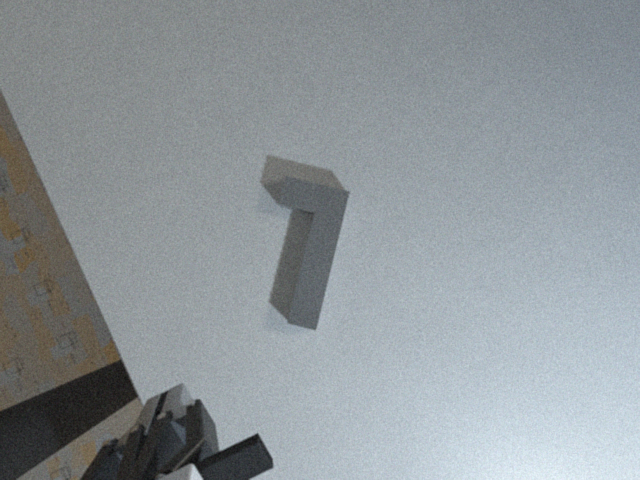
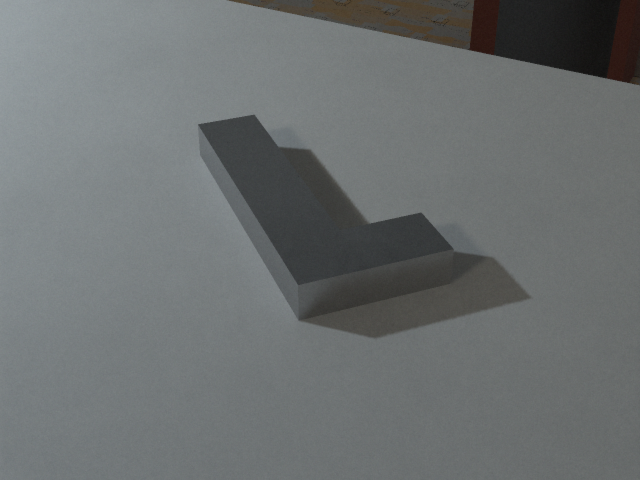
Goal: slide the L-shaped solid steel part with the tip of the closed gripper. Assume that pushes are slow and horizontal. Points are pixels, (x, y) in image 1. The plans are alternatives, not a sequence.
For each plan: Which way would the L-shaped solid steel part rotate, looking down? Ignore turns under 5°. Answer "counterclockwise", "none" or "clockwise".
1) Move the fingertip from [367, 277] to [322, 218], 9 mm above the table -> counterclockwise
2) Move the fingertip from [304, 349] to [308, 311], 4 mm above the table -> none
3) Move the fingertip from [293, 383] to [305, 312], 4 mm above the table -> none
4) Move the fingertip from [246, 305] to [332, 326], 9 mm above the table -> counterclockwise
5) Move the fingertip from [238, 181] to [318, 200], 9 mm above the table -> clockwise
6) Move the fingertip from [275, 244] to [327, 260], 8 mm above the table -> counterclockwise
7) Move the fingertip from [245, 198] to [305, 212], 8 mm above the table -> clockwise
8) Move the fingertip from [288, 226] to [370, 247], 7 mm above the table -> clockwise
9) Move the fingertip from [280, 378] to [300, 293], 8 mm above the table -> none
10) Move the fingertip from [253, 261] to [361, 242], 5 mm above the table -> counterclockwise
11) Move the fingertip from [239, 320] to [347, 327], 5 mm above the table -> counterclockwise
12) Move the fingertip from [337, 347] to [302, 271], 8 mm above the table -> clockwise
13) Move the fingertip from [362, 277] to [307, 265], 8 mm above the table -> clockwise
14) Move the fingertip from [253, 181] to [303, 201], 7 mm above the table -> clockwise
